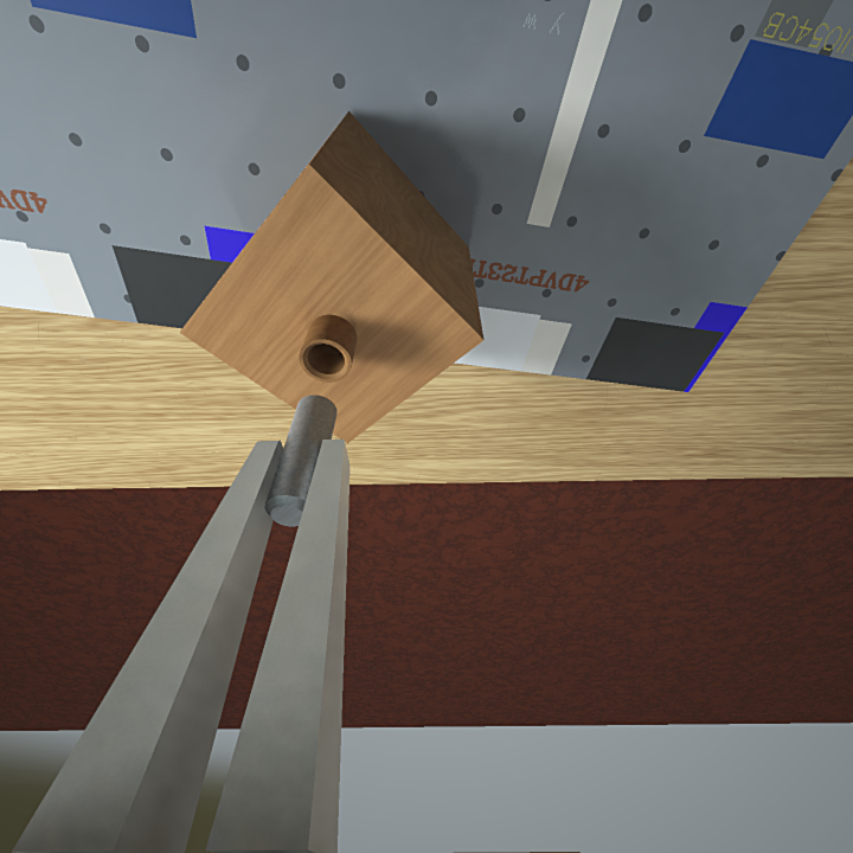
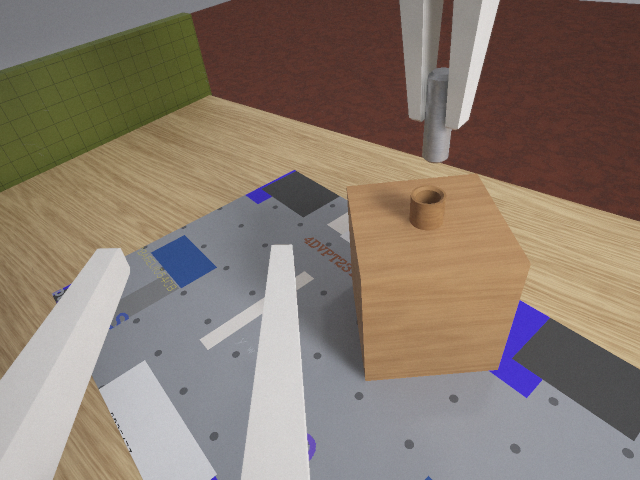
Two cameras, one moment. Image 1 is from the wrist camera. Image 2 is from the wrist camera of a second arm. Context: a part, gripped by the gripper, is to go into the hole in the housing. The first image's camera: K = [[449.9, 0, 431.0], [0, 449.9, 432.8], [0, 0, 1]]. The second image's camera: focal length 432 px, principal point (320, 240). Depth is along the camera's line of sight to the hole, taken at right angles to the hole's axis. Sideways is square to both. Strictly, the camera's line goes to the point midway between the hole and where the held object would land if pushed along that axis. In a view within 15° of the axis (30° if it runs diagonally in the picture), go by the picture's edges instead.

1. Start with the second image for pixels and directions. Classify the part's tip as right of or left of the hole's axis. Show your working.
Tip at (434, 158), hole at (428, 194)
Gap along the axis ≈ 20.8 mm
Pushed straight in, it lands at (431, 191)
Its miss has a component of 3.0 px right
Scale that way ≈ 1.83 px/mm
Offset = 3.0 / 1.83 = 1.6 mm
=> Right
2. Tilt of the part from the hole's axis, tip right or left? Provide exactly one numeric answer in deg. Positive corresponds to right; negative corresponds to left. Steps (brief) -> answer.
Tip at (434, 158)
30 mm back along its center line: (439, 104)
If it were straight, that would be at (439, 104)
The difference has a component of 0.2 px right
At about 2.12 px/mm, that's 0.2 / 2.12 = 0.1 mm
Its rear end leans asin(0.1 / 30) = 0° that way
=> 0
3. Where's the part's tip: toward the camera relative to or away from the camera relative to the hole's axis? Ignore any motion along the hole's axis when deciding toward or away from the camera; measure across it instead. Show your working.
The second image: tip at (434, 158), hole at (428, 194)
The first image: tip at (318, 406), hole at (325, 361)
Let g be the gap along the axis, d the offset away from the second image's camera, and s the offset to the right in the second image
s ≈ 1.6 mm
In the second image it looks 19.3 mm out along the axis: 0.82 g + 0.57 d = 19.3
In the first image it looks 1.9 mm across the axis (right is positive): 0.76 d - 0.65 s = 1.9
Solving: g = 20.8 mm, d = 3.9 mm
=> Away
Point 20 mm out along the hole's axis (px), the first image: (315, 395)
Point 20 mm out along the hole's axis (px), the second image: (431, 163)
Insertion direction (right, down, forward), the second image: [0.09, 0.76, 0.65]
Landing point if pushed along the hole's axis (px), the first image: (328, 370)
